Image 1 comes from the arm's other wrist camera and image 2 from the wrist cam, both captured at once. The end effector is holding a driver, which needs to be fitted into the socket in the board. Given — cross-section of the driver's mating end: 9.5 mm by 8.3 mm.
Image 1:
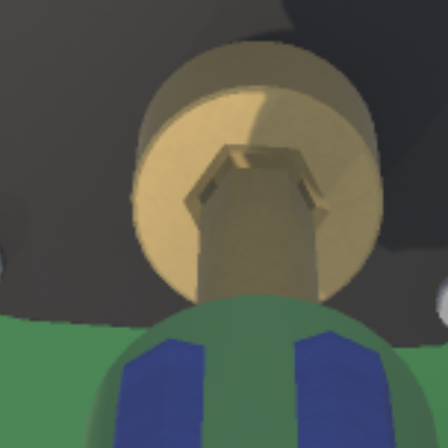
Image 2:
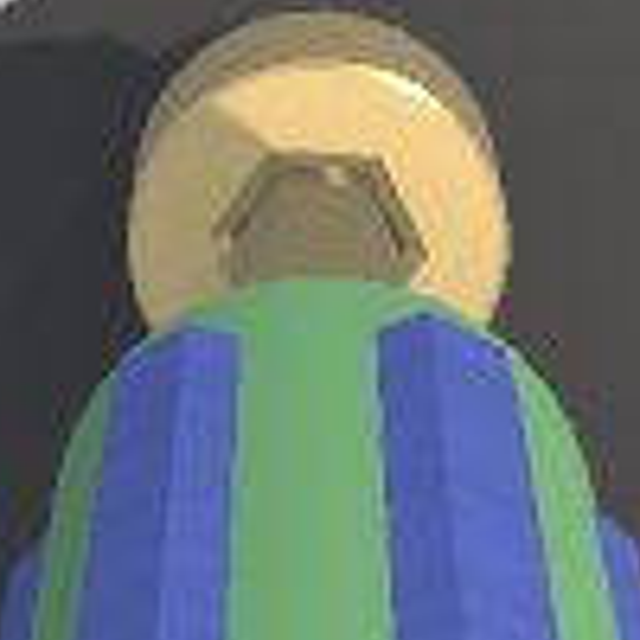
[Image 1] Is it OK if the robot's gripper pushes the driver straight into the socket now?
Yes. It's lined up and straight, so slide it straight in.
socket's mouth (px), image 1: [256, 206]
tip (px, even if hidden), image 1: [256, 211]
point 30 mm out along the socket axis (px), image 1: [256, 355]
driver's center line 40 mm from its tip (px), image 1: [259, 425]
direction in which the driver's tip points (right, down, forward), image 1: [0.08, -0.37, 0.92]
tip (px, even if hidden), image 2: [318, 252]
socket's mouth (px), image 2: [317, 246]
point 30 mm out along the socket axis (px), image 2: [323, 420]
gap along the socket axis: 1 mm
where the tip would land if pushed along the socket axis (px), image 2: [317, 246]
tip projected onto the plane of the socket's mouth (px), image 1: [256, 206]
